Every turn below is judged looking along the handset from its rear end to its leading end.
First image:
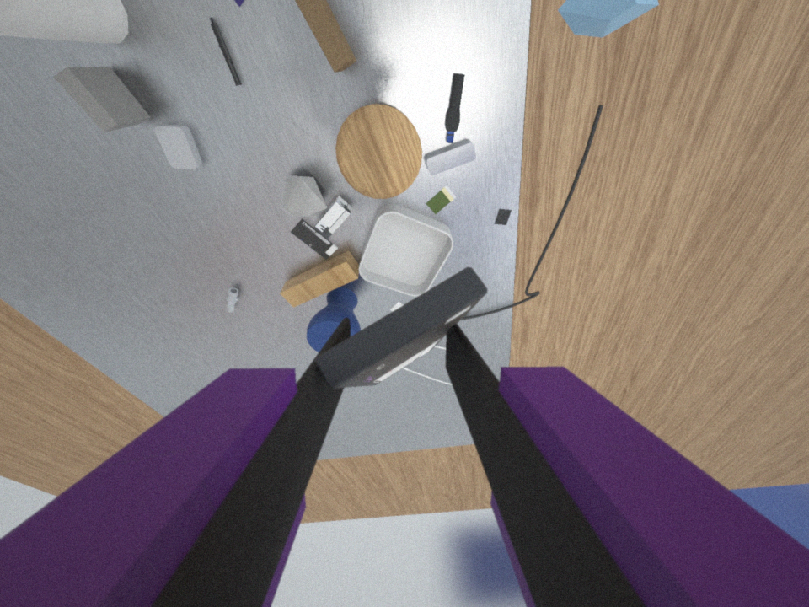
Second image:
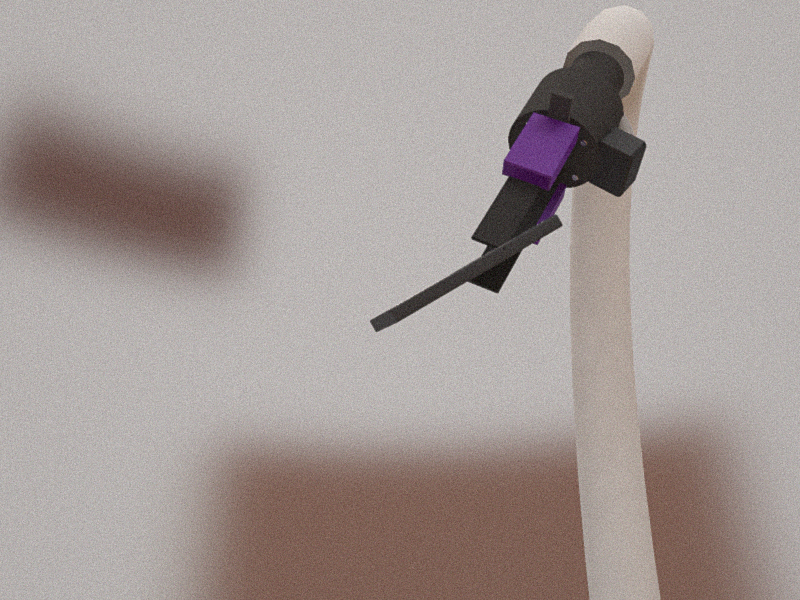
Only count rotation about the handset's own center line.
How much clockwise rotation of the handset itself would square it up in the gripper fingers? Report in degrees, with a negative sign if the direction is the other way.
32
